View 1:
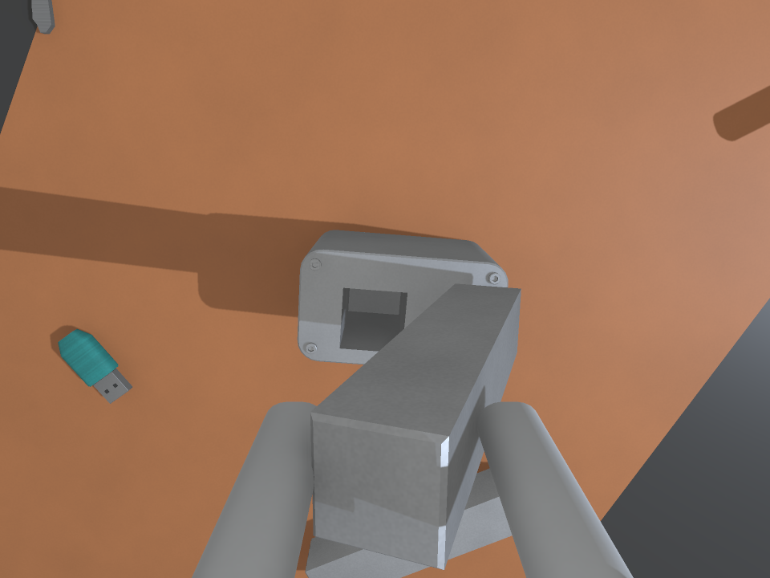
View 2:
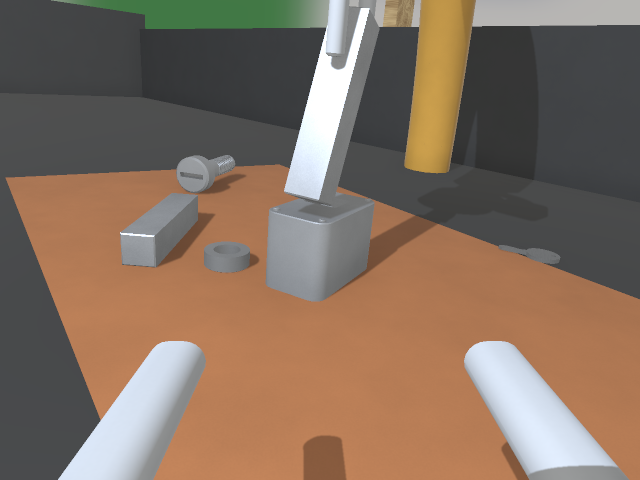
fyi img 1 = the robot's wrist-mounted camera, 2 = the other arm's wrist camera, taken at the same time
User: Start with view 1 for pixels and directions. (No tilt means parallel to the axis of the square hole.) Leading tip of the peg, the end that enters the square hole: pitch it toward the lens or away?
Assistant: Toward the lens
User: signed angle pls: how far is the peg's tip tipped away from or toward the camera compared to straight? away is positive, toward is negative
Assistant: +8°
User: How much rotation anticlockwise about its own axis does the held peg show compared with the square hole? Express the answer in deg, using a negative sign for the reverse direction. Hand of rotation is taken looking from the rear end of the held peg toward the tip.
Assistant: 5
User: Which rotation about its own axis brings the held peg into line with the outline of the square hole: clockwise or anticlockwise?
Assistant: Clockwise
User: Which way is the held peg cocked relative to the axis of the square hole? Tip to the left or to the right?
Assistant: Right
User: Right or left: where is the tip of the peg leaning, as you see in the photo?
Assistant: right
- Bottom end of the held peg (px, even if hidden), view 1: [486, 317]
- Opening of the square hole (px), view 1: [373, 321]
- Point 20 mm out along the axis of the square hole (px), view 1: [371, 339]
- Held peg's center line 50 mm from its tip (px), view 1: [456, 364]
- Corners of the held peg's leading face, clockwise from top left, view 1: [458, 285], [518, 290], [514, 348], [456, 342]
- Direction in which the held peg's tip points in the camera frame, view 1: [0.34, -0.20, 0.92]
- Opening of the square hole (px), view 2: [327, 201]
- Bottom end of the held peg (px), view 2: [308, 199]
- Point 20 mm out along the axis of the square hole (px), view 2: [330, 171]
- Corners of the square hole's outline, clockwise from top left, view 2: [303, 200], [321, 194], [351, 201], [334, 208]
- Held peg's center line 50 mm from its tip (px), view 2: [330, 116]
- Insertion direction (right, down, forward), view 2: [-0.08, 0.94, 0.33]
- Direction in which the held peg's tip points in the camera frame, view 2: [-0.26, 0.97, 0.04]
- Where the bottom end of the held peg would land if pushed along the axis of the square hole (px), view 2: [307, 215]
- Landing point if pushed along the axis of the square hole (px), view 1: [481, 309]
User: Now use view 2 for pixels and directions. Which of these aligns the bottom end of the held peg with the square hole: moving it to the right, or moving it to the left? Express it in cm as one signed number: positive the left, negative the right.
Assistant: -1.21
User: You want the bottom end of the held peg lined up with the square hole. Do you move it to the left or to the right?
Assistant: Right
